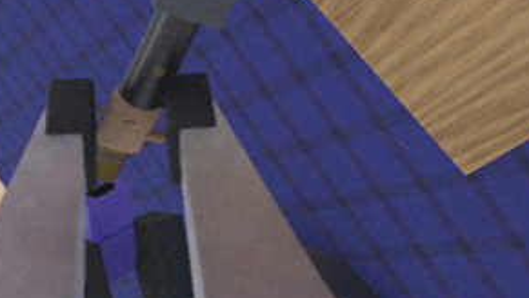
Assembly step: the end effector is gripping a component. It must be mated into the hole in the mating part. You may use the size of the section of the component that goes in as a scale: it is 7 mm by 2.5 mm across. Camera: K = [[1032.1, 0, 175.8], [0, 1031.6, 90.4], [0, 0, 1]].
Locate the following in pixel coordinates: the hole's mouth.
(101, 190)
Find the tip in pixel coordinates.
(100, 176)
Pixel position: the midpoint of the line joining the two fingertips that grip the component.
(129, 103)
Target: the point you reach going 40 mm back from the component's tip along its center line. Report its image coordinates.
(179, 15)
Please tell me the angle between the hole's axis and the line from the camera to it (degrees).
49.2°
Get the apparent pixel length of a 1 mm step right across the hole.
5.0
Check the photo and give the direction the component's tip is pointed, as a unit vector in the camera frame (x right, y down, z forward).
[-0.38, 0.74, 0.56]
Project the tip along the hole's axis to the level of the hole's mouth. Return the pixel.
(103, 203)
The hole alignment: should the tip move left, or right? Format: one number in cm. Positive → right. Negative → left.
0.0
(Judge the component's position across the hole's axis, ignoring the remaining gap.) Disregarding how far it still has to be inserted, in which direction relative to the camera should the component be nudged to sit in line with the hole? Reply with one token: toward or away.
away
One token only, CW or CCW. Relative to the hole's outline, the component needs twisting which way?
CCW
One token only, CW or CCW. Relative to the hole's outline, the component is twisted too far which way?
CW
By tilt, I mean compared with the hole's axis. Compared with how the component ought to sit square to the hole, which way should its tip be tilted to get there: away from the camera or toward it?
Toward it
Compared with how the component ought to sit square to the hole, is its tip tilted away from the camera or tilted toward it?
Away from the camera
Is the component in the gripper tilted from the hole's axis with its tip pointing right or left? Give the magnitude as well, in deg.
Left, 24.5°
